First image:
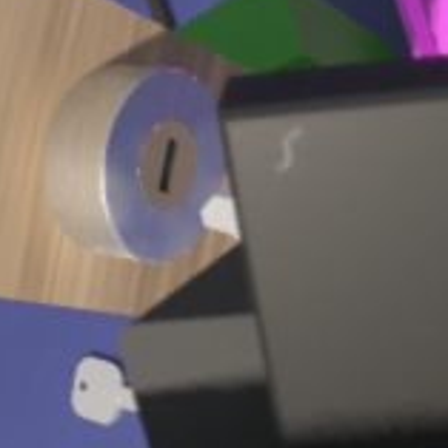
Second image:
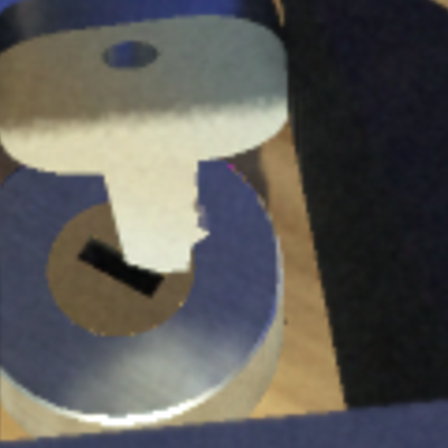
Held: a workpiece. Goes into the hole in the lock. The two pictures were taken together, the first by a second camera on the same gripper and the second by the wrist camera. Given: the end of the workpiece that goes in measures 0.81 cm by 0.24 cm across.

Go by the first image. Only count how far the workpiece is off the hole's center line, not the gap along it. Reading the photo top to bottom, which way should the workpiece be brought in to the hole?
Toward the top

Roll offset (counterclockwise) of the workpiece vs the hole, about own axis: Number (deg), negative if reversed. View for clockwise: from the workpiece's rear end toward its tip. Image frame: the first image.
37

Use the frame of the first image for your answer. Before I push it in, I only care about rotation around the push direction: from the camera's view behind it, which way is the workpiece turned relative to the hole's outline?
Counterclockwise

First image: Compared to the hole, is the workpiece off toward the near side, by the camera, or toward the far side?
Toward the near side, 1.1 mm.
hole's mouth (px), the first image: [168, 165]
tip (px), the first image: [207, 215]
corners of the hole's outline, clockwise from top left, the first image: [168, 137], [179, 141], [168, 193], [158, 190]
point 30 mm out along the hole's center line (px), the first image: [336, 185]
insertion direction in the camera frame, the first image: [-0.88, -0.10, 0.46]
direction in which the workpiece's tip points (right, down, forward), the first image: [-0.86, -0.09, 0.50]
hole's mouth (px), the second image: [120, 267]
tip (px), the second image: [173, 258]
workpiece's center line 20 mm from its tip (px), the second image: [152, 157]
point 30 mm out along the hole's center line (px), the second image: [90, 105]
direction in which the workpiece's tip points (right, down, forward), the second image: [0.14, 0.55, 0.82]
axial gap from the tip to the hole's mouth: 9.5 mm
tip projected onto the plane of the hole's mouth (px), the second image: [179, 303]
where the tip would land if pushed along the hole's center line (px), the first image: [158, 207]

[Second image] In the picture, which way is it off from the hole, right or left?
right

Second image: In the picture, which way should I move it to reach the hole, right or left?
left
